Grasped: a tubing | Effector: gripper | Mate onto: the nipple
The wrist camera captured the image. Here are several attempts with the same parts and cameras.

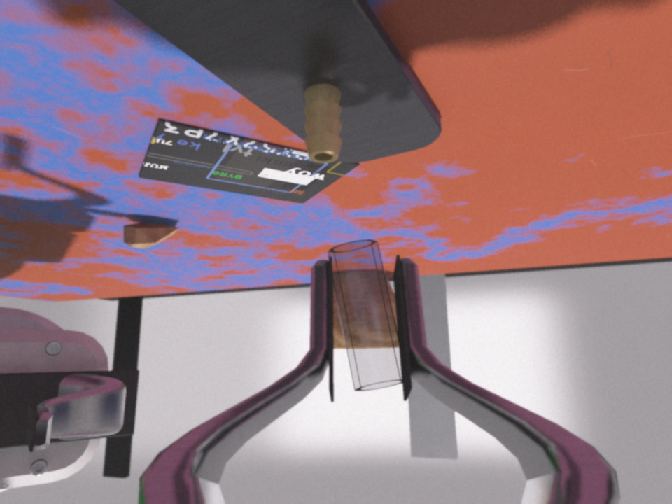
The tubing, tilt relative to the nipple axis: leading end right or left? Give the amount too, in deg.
left, 10°
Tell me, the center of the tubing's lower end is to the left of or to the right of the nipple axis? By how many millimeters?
right, 5.3 mm
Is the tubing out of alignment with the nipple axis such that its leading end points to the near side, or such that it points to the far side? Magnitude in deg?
near side, 2°
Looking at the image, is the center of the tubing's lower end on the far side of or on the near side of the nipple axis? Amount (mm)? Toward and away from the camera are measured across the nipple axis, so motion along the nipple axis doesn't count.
far side, 5.8 mm

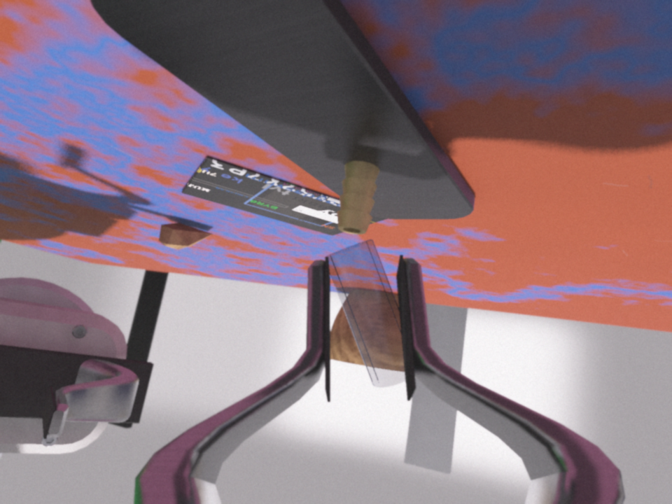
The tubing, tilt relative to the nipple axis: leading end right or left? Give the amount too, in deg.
left, 30°
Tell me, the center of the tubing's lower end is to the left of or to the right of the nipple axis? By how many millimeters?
left, 0.2 mm
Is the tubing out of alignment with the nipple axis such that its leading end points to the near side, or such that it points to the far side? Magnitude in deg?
near side, 15°
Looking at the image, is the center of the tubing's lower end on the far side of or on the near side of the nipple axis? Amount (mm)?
near side, 2.2 mm

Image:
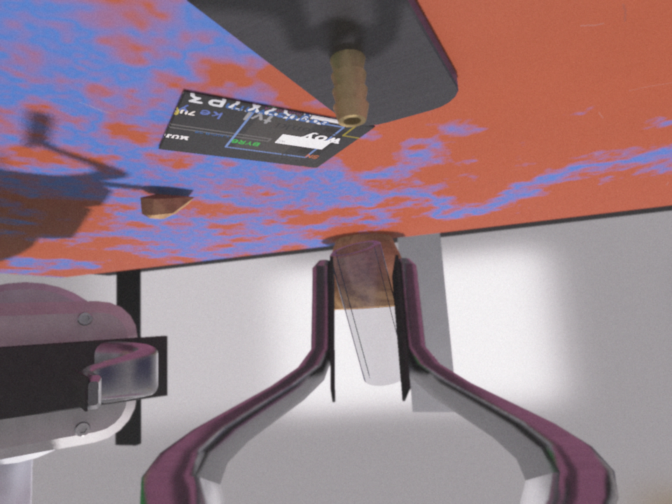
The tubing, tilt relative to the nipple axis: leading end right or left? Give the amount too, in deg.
left, 10°
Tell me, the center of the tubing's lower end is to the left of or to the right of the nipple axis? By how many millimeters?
left, 1.4 mm
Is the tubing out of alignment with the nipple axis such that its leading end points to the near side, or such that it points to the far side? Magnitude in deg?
near side, 20°
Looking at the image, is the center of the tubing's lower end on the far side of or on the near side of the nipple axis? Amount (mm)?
far side, 0.1 mm

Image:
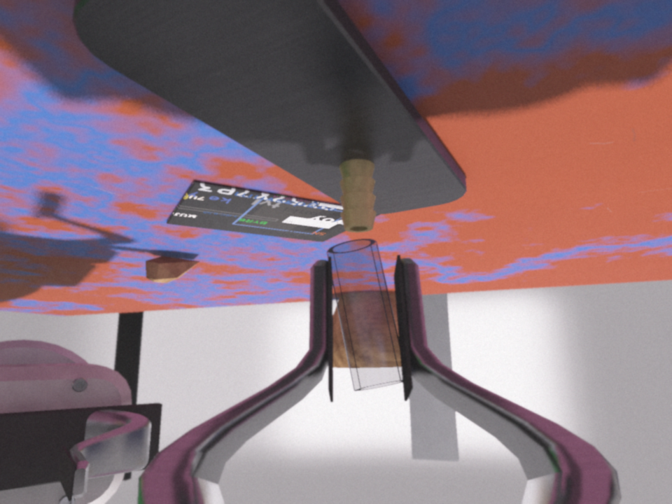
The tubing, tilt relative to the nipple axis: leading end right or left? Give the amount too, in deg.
left, 10°
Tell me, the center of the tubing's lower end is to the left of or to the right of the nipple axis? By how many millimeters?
left, 1.5 mm
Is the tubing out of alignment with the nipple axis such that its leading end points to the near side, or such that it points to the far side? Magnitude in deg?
0°
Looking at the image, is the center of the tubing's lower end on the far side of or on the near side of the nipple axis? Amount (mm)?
near side, 0.9 mm

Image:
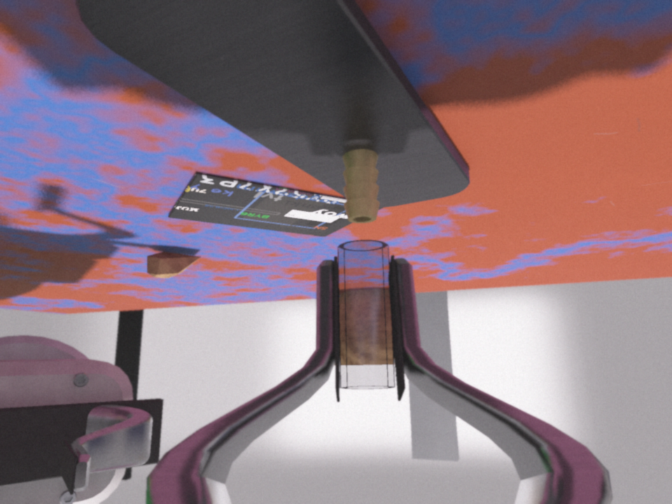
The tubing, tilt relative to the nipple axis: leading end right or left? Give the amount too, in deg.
0°
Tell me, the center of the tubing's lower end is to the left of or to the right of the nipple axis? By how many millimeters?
0.0 mm
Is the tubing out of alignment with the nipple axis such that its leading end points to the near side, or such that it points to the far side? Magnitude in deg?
0°
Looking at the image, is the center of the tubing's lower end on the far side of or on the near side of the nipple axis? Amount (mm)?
0.0 mm

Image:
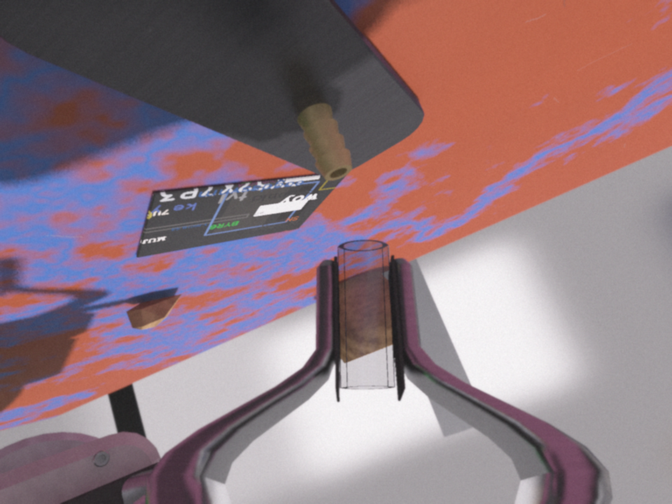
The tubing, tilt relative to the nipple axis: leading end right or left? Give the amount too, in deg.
right, 20°
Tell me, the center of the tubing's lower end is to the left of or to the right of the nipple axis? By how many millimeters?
left, 1.0 mm
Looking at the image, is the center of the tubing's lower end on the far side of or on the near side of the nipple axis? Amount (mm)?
far side, 5.3 mm

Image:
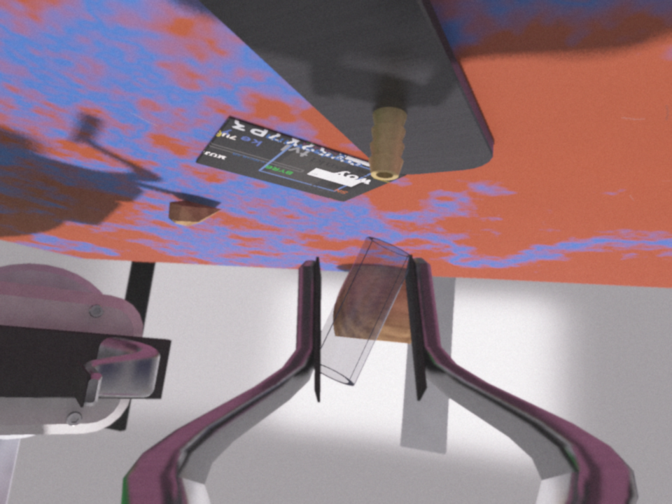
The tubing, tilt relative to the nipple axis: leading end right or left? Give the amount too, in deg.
right, 20°
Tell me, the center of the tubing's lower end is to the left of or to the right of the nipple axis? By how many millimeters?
right, 2.4 mm
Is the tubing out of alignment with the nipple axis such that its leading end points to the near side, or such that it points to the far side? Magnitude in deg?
near side, 5°
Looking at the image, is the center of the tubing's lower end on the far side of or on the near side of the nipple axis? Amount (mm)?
near side, 2.2 mm

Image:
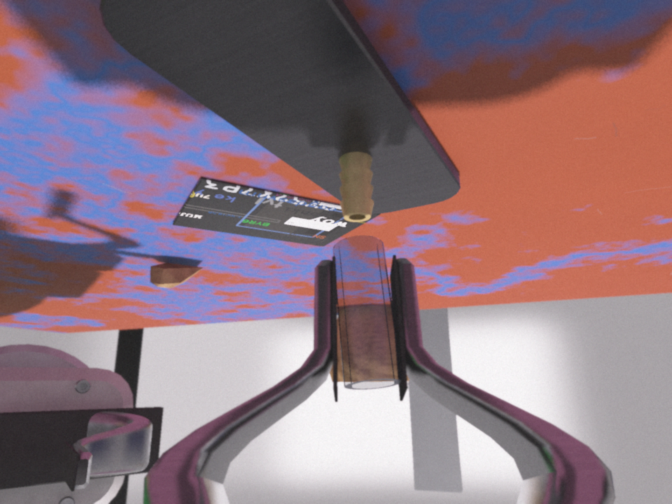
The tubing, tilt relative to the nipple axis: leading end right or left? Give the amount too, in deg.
left, 4°
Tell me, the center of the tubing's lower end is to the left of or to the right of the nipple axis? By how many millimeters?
0.0 mm
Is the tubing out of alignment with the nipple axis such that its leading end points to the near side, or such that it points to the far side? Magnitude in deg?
far side, 9°
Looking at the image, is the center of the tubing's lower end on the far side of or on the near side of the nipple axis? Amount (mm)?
near side, 3.8 mm
